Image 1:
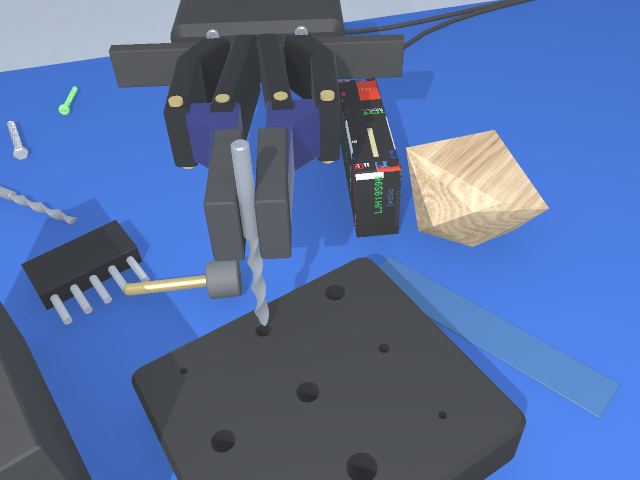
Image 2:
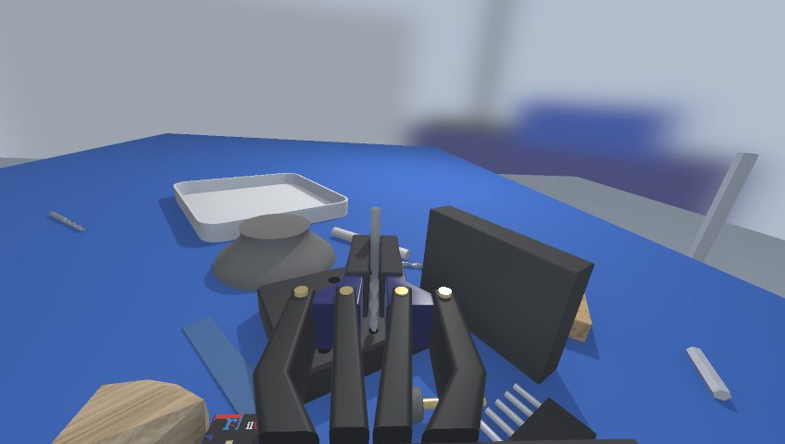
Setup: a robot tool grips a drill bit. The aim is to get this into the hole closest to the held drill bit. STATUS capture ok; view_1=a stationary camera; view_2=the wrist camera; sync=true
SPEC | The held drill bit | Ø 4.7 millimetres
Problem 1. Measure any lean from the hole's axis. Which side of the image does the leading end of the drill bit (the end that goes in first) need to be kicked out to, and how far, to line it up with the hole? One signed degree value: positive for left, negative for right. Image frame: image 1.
-2.1°
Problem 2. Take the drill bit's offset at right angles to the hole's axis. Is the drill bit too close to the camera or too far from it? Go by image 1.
Too far
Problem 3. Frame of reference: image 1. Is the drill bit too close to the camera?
No.
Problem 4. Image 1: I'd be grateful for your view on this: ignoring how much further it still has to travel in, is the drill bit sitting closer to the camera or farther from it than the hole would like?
farther
